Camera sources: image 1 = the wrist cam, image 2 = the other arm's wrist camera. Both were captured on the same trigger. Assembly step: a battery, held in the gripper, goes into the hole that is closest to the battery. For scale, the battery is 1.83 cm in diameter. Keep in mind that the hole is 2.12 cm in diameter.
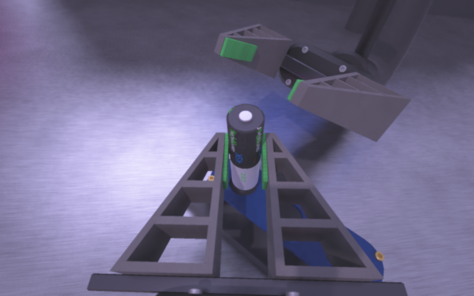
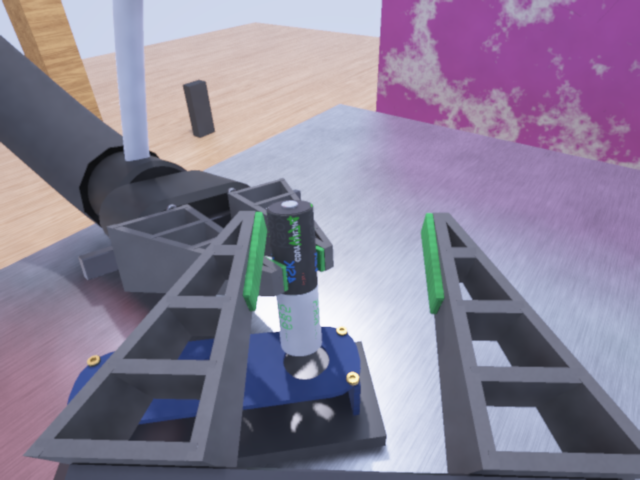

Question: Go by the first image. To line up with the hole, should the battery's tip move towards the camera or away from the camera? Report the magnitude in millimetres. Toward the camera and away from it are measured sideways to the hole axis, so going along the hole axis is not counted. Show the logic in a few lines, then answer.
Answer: The first image: tip at (245, 178), hole at (243, 183)
The second image: tip at (301, 343), hole at (305, 359)
Let g be the gap along the axis, d the offset away from the first image's camera, and s the offset to the right in the first image
s ≈ 0.5 mm
In the first image it looks 3.7 mm out along the axis: 0.58 g + 0.81 d = 3.7
In the second image it looks 6.9 mm out along the axis: 0.61 g - 0.7 d - 0.37 s = 6.9
Solving: g = 9.3 mm, d = -2.1 mm
Answer: away, 2.1 mm

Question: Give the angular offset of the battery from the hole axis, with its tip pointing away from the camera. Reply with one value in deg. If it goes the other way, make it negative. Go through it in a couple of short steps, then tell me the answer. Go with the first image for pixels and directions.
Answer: Tip at (245, 178)
50 mm back along its center line: (245, 136)
If it were straight, that would be at (257, 124)
The difference has a component of 12.3 px towards the camera
At about 1.23 px/mm, that's 12.3 / 1.23 = 10.0 mm
Its upper end leans asin(10.0 / 50) = 12° that way, so its tip points away from the camera
Answer: +12

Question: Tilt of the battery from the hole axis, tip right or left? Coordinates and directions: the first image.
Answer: right
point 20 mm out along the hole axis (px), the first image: (247, 166)
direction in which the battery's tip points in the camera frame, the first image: [0.02, 0.55, 0.83]
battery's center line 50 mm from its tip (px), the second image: (292, 242)
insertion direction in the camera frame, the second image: [0.01, 0.80, 0.59]
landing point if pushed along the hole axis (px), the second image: (302, 356)
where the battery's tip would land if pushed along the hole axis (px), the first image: (243, 185)
